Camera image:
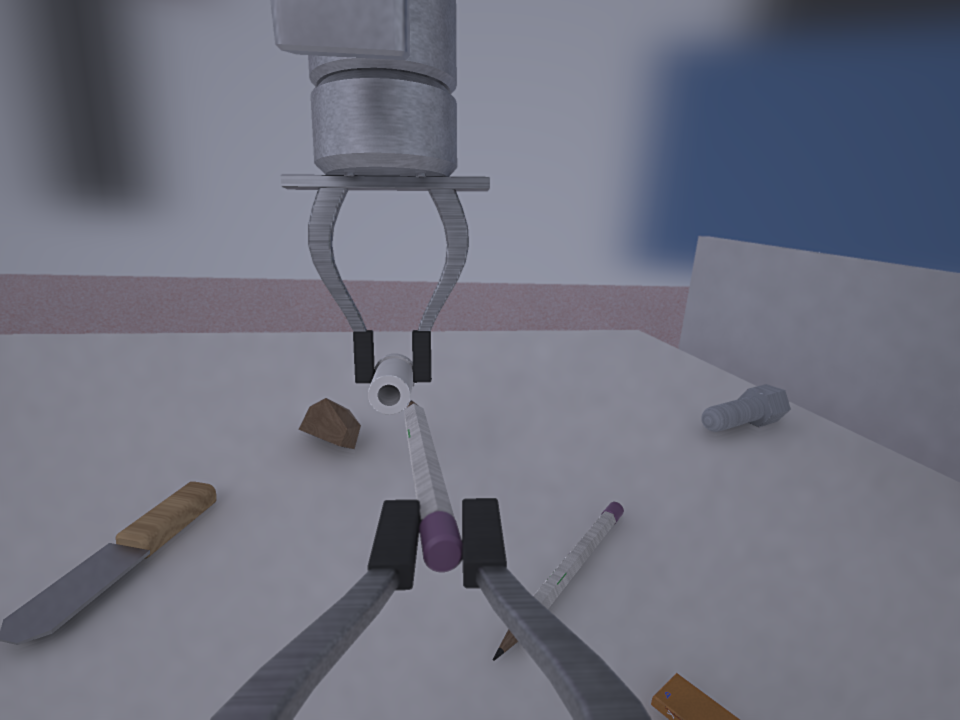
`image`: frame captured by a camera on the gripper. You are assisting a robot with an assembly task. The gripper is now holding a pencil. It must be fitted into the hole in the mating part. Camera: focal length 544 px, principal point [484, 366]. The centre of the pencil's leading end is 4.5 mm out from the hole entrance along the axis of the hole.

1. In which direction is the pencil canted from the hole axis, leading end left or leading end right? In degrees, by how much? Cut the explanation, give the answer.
left, 5°
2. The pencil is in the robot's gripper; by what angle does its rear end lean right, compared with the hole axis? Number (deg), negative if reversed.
+5
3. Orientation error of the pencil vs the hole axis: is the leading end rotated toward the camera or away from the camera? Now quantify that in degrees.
away, 7°
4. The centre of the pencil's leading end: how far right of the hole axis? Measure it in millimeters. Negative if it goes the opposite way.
+11.1
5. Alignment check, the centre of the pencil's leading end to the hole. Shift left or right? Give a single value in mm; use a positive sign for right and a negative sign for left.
-11.1
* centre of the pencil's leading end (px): [411, 401]
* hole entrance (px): [389, 395]
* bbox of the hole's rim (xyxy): [377, 384, 400, 405]
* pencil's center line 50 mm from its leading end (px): [418, 433]
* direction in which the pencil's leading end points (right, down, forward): [-0.18, -0.20, 0.96]
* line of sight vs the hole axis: 20°
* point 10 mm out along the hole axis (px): [386, 402]
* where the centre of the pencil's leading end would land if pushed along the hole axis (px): [411, 398]
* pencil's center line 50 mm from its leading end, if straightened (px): [403, 444]
